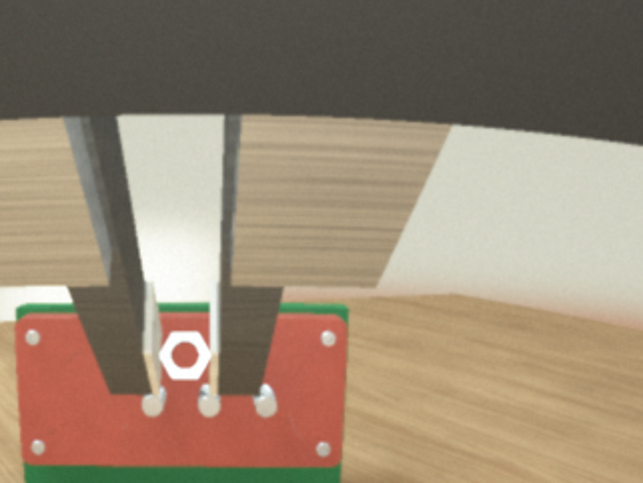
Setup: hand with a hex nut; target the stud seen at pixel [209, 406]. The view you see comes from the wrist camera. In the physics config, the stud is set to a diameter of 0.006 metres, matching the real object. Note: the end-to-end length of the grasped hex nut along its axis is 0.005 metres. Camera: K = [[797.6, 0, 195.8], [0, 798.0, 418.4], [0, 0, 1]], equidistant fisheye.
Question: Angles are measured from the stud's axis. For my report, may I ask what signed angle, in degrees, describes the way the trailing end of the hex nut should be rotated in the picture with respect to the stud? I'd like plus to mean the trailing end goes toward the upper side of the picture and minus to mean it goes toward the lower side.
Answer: -14.0°
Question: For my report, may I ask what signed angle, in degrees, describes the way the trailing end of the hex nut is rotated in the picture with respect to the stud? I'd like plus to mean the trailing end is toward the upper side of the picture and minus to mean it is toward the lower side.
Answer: +14.0°
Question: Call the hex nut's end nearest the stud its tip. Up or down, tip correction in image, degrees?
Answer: Up 14.0°
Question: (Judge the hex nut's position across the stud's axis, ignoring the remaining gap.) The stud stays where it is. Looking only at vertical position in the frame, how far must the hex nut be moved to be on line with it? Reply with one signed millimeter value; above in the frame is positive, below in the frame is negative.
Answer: -20 mm
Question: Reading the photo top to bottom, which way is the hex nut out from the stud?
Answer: Toward the top
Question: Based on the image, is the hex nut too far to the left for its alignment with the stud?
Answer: Yes
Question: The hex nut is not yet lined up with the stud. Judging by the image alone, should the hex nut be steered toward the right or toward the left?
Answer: Toward the right
